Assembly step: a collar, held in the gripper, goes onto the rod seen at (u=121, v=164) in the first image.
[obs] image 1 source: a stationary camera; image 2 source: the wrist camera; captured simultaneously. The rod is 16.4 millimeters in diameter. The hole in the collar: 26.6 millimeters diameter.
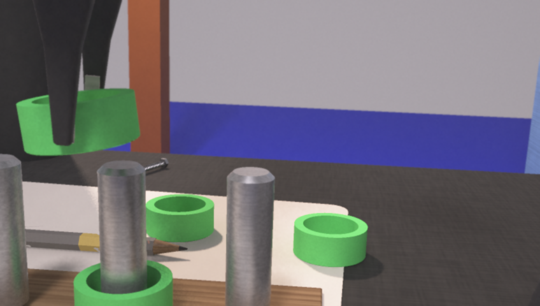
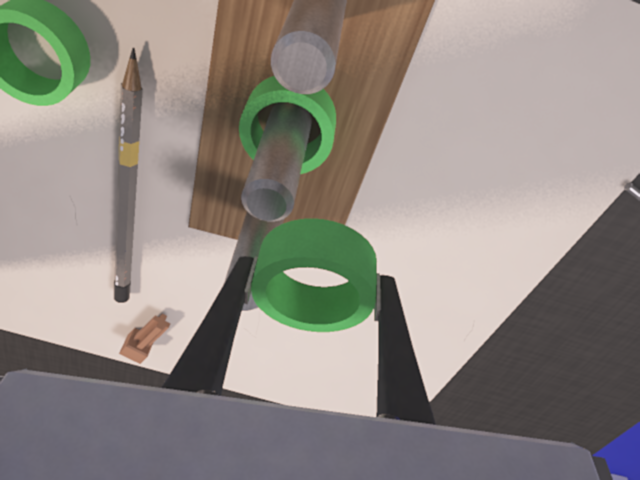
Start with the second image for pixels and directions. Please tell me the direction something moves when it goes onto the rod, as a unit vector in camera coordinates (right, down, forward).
[0.09, -0.64, 0.76]
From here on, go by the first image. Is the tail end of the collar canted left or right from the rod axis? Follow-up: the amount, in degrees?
Left, 6 deg
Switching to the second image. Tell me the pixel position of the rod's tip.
(266, 204)
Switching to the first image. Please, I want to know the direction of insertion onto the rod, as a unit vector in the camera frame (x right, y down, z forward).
[-0.03, 0.97, 0.22]
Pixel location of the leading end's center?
(83, 142)
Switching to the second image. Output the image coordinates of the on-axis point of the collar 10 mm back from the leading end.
(314, 285)
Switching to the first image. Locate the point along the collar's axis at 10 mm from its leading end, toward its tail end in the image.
(79, 110)
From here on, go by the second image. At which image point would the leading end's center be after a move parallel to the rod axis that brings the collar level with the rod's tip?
(321, 233)
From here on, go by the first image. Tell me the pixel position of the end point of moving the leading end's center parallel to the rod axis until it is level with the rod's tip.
(85, 178)
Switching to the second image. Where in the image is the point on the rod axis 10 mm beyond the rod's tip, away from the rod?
(260, 225)
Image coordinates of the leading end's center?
(318, 259)
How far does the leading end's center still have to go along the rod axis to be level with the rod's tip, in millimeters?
12 mm
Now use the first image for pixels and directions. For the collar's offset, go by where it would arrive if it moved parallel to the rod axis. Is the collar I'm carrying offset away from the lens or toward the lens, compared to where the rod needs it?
It's offset toward the lens.
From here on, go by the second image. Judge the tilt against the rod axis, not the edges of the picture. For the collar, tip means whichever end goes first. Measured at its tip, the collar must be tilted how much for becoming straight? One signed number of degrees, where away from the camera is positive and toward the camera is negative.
+7°
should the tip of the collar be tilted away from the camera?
yes
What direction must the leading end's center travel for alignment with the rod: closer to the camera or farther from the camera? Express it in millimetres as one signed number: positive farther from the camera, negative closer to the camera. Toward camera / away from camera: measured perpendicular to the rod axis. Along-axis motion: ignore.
-7
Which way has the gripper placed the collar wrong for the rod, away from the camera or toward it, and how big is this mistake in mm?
Away from the camera, 7 mm.
